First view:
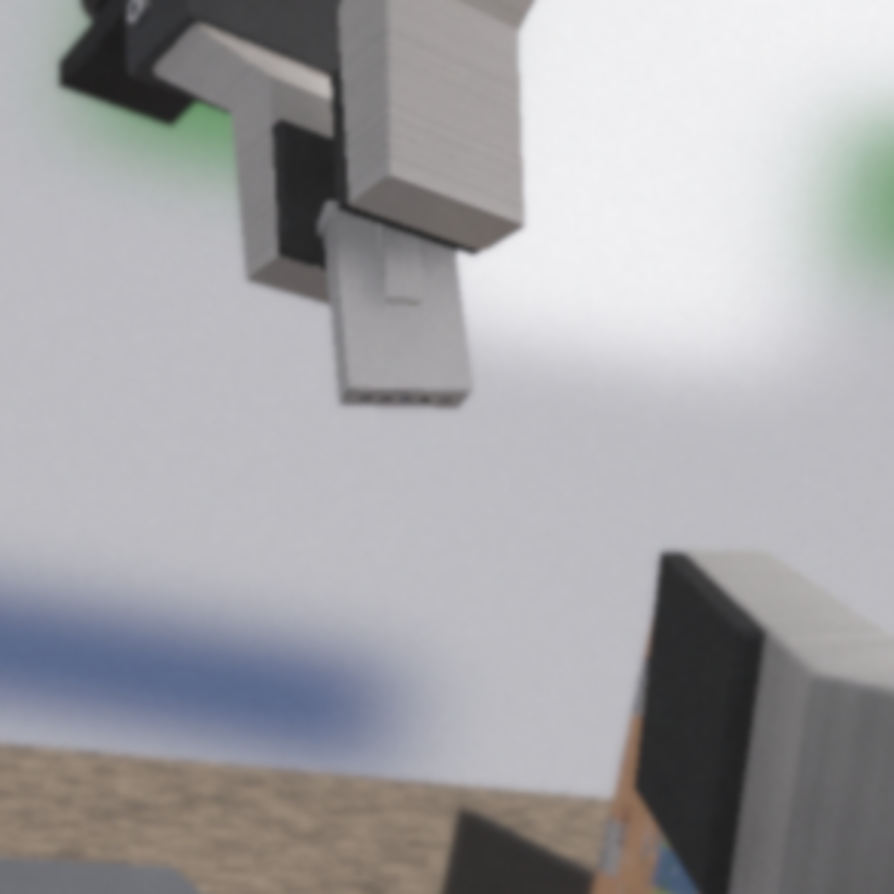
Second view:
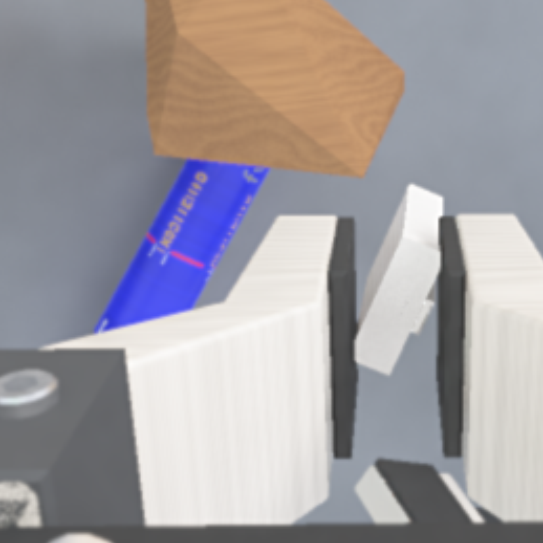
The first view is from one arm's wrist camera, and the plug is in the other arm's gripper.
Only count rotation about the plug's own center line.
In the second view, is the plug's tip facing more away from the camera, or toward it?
away
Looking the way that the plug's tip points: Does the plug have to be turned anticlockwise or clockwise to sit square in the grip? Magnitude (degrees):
anticlockwise, 23.4°
